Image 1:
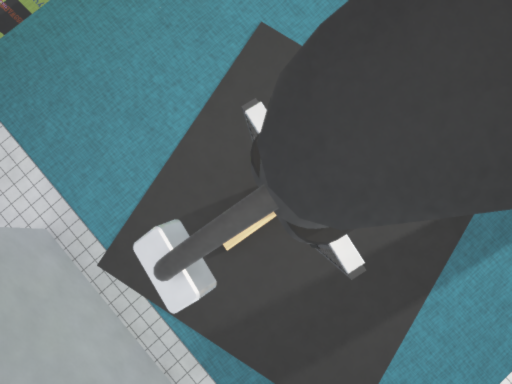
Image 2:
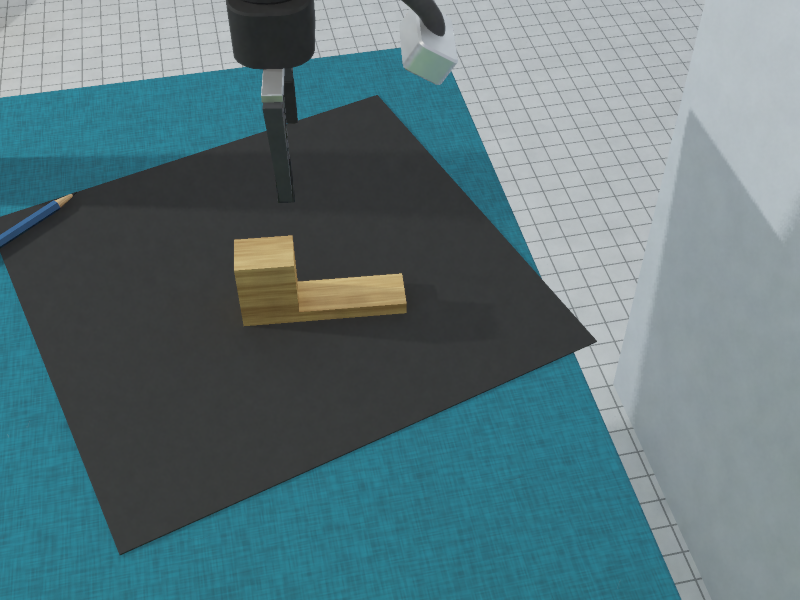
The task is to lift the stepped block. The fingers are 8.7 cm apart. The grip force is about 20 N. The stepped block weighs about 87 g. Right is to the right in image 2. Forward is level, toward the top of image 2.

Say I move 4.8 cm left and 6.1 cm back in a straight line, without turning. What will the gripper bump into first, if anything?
Nothing
